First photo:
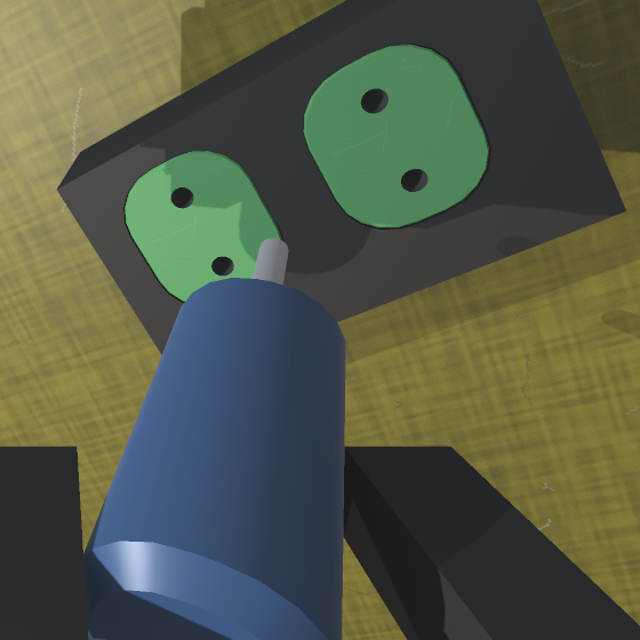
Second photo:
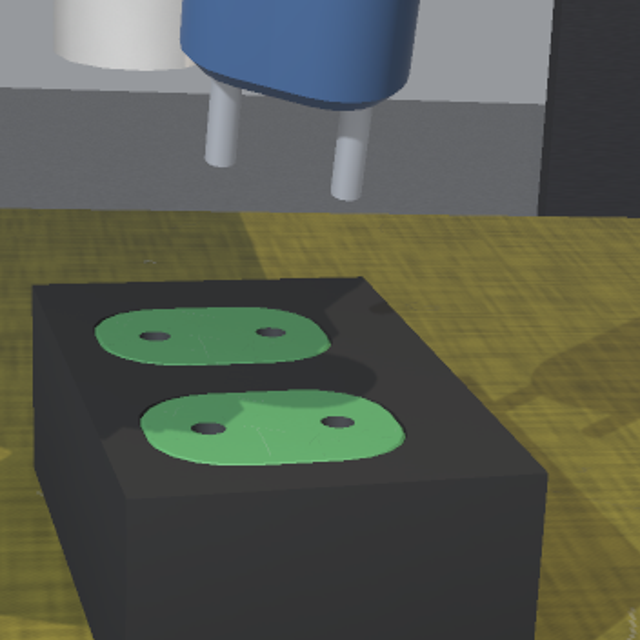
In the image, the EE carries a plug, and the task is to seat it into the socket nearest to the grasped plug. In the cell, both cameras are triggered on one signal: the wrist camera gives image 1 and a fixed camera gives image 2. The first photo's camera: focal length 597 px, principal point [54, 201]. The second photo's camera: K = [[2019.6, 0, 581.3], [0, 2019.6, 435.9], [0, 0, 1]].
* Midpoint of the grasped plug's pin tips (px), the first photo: [268, 295]
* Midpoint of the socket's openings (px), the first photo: [202, 232]
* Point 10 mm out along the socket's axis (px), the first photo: [203, 250]
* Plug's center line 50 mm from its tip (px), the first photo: [213, 571]
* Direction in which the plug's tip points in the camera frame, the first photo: [0.40, -0.44, 0.80]
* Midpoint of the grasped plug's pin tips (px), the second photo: [282, 179]
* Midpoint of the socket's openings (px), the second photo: [273, 425]
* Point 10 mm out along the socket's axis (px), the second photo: [276, 359]
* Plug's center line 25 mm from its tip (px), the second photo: [299, 17]
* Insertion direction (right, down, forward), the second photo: [-0.08, 0.93, 0.35]
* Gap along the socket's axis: 33.8 mm
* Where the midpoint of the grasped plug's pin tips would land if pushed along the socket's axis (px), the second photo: [275, 401]
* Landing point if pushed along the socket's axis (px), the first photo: [248, 222]
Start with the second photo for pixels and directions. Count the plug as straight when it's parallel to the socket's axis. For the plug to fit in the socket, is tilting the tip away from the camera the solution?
No
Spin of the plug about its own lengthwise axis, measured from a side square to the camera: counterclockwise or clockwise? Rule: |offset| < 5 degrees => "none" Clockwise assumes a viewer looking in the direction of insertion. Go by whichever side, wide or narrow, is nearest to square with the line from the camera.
Clockwise
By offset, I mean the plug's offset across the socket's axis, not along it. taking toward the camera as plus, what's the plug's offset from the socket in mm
-10.3 mm
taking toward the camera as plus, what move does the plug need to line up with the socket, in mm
+10.3 mm
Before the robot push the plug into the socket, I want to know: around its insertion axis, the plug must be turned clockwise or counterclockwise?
Counterclockwise
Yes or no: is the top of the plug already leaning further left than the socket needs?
no
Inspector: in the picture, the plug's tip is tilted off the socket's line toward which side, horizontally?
Left
